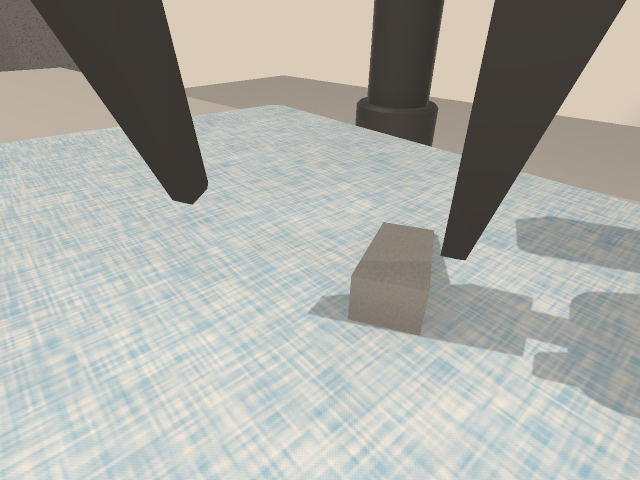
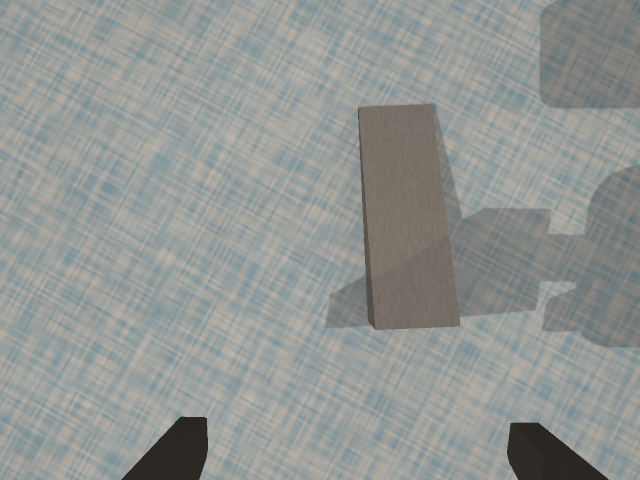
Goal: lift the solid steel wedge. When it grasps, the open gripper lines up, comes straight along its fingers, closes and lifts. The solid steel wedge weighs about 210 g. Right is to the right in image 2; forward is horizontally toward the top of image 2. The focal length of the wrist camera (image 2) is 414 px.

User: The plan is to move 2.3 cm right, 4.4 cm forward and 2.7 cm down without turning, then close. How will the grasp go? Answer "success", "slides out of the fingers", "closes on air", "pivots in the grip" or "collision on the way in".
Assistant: closes on air
